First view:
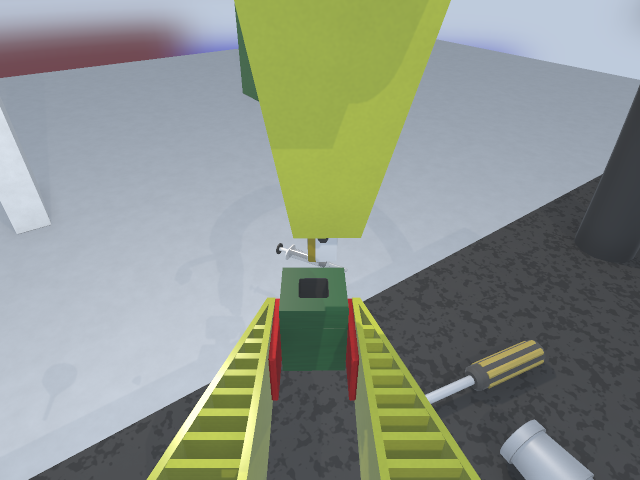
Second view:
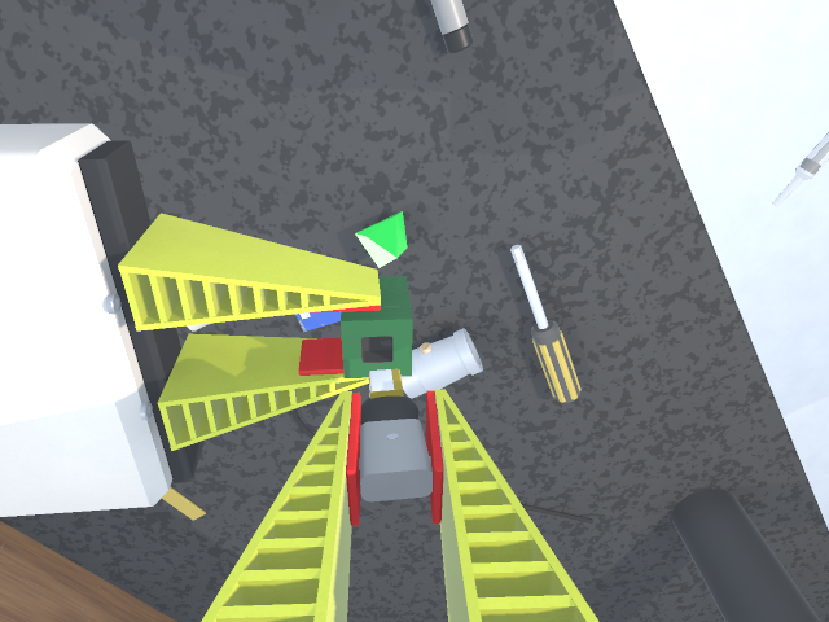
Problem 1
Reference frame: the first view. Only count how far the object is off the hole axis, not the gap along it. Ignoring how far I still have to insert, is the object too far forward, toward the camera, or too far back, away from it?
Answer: It's too far back.
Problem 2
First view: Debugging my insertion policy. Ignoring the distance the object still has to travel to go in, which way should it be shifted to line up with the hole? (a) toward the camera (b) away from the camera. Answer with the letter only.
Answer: a
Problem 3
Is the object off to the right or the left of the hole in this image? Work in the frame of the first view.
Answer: The right
